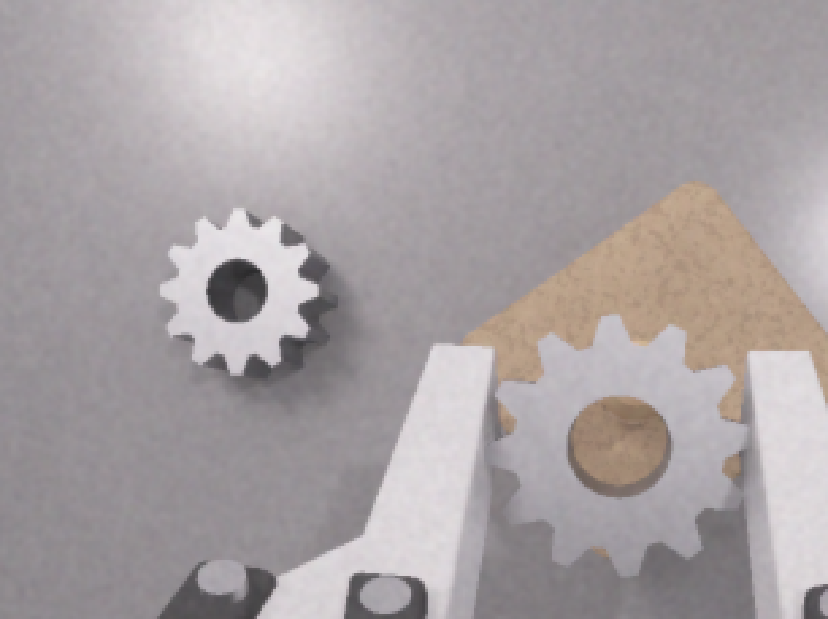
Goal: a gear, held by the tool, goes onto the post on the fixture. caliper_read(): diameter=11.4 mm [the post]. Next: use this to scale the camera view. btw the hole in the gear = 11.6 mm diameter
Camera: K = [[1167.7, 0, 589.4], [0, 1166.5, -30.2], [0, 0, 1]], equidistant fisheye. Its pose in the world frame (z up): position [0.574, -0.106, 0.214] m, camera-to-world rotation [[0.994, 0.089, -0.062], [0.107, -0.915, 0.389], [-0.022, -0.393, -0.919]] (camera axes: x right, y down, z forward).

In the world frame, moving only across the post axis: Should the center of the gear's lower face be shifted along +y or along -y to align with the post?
+y

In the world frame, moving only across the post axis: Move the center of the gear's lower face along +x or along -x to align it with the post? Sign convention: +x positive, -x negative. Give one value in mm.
1.5

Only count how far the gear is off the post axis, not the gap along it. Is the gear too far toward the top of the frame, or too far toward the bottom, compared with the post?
Too far toward the bottom

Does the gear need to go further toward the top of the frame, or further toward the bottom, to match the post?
Further toward the top

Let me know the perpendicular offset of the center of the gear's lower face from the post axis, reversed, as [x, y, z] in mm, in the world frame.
[1.5, 8.4, 0.0]

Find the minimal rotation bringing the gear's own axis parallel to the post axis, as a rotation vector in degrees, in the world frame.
[-3, 0, 0]

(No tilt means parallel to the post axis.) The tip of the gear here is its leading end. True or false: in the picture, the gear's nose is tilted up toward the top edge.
True

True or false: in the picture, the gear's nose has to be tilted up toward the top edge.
False

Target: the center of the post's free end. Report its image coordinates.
[636, 379]

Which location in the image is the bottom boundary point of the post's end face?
[636, 406]

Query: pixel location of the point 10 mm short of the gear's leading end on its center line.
[619, 443]

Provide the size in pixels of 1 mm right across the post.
7.4

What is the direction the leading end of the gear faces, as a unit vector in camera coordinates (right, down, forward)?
[0.03, 0.34, 0.94]

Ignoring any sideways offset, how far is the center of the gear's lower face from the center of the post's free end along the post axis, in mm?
Hard to tell from nearly end-on: about 4 to 21 mm. A side view would help.

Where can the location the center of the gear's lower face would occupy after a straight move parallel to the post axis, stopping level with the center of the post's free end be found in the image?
[619, 439]

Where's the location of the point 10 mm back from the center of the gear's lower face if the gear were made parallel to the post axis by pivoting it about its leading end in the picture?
[619, 438]
